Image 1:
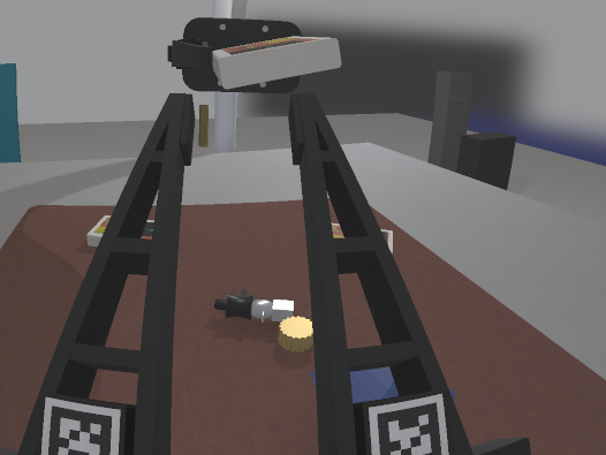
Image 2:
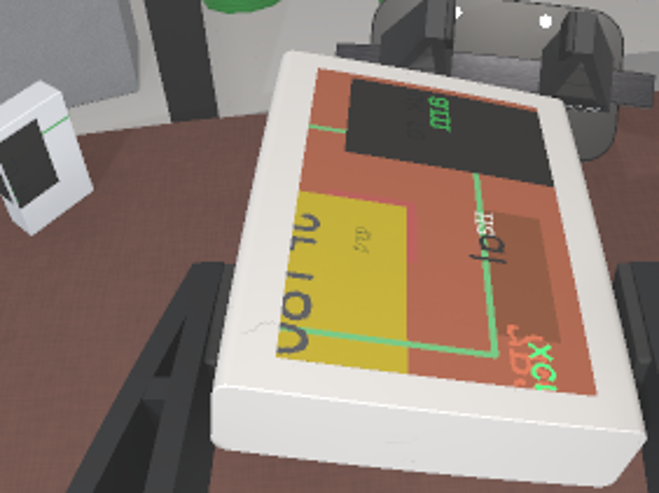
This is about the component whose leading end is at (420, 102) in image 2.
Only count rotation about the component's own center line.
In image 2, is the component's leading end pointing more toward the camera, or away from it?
Away

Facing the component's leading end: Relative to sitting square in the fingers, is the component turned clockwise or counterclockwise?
Counterclockwise

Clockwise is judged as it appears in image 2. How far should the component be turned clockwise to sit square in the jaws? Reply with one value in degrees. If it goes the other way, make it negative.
-13

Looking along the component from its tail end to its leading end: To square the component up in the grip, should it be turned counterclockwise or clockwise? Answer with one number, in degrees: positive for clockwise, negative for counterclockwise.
-13

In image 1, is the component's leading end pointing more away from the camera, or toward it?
Toward
